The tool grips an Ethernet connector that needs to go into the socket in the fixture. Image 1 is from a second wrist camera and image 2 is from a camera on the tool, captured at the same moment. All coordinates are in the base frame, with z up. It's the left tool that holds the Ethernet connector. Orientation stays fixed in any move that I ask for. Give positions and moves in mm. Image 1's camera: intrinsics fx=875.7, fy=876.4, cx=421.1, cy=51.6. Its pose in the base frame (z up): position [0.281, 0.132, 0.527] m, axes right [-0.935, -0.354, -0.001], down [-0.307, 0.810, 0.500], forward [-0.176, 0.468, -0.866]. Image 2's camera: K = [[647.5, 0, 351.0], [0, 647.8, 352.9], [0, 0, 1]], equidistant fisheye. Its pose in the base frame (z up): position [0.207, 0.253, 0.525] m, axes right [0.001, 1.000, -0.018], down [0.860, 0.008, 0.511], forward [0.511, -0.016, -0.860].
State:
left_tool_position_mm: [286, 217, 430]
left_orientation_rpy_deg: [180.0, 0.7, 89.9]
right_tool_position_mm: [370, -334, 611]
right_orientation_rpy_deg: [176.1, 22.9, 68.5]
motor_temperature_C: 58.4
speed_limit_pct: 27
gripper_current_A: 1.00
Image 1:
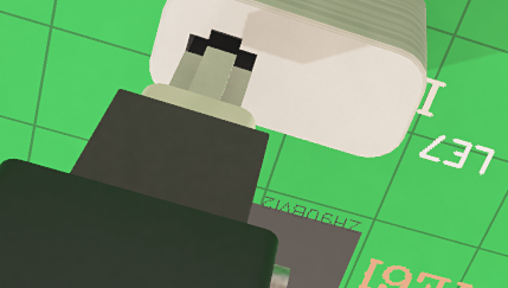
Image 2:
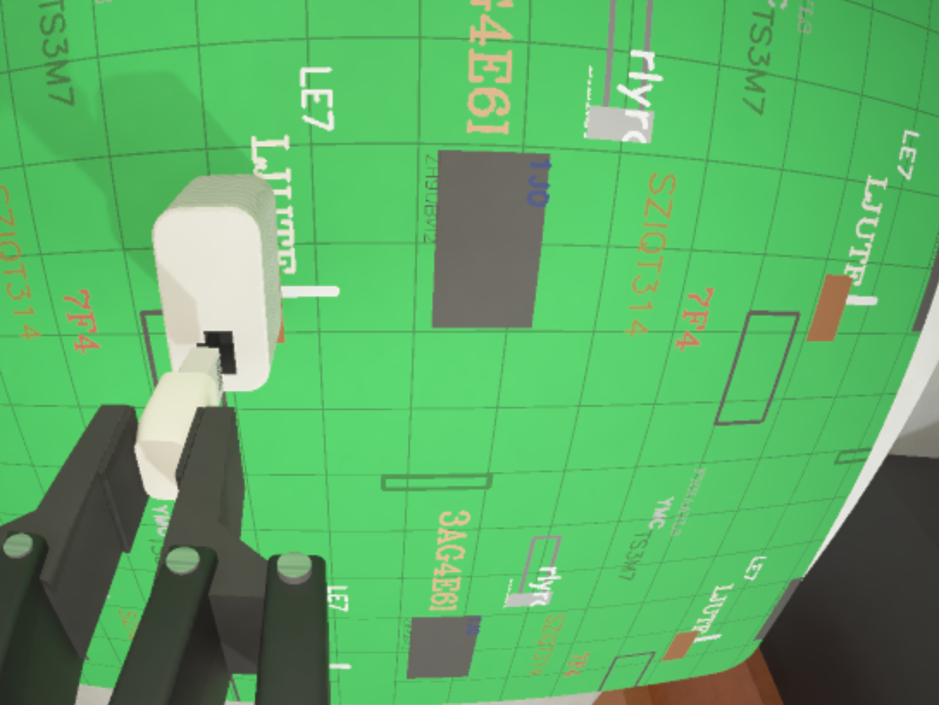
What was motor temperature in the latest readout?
58.4 C
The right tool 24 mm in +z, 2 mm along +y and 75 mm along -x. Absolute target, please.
[295, -332, 635]
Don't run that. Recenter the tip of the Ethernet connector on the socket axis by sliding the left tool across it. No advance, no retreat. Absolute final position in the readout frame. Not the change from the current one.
[286, 219, 430]
